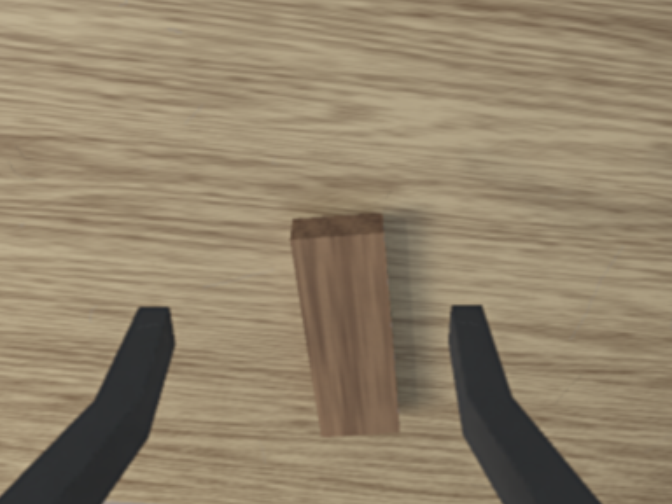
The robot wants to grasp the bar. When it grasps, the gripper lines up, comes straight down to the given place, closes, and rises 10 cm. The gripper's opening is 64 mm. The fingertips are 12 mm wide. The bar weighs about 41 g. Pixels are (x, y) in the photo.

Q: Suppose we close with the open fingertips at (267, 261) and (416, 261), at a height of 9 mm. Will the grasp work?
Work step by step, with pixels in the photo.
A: Way in: clear.
The fingers overlap it by 5 mm from their tips.
Width at the pads: 39 mm
Once gripped, the pads press on it about 5° from head-on.
Weight: about 41 g
Center of mass: (349, 332), 43 mm horizontally from the middle of where it's gripped
The pads can hold that.
Answer: Yes.
